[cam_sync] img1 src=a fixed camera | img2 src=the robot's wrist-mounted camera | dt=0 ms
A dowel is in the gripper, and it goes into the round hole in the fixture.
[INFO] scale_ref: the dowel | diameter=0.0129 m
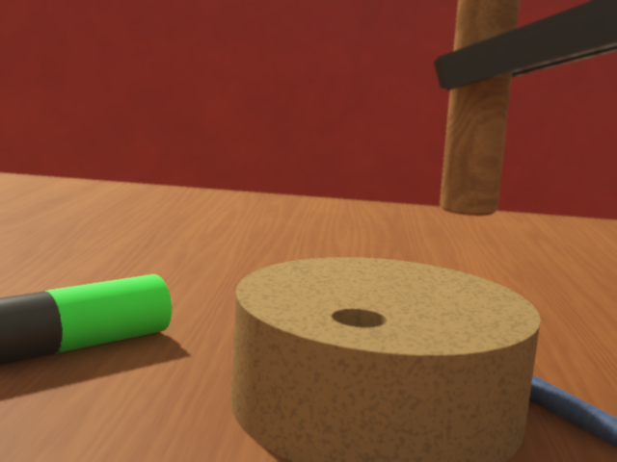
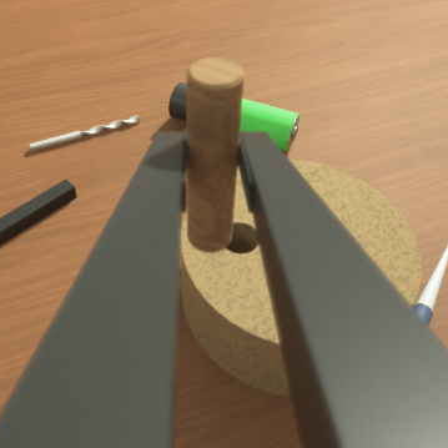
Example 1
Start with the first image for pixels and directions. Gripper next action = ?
Shift the dowel 24.0 mm left and 20.1 mm away from the camera. Then push it straight in.
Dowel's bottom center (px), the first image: (468, 210)
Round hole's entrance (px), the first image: (358, 317)
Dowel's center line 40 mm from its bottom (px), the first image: (485, 30)
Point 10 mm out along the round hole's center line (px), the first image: (361, 282)
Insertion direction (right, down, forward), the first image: [-0.06, 0.97, 0.23]
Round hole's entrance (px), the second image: (239, 237)
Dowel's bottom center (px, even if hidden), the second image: (209, 236)
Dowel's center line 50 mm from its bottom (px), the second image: (214, 93)
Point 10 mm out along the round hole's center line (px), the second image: (241, 219)
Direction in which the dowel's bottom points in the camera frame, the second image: [0.00, 0.76, 0.65]
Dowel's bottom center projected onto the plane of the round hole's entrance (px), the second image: (207, 304)
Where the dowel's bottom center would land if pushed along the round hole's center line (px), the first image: (451, 356)
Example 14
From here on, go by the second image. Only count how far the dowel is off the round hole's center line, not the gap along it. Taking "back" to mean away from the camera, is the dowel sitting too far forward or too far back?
too far forward
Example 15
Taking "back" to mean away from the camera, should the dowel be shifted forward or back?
back
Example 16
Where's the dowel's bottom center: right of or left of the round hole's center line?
Left
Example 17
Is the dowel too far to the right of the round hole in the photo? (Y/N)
N
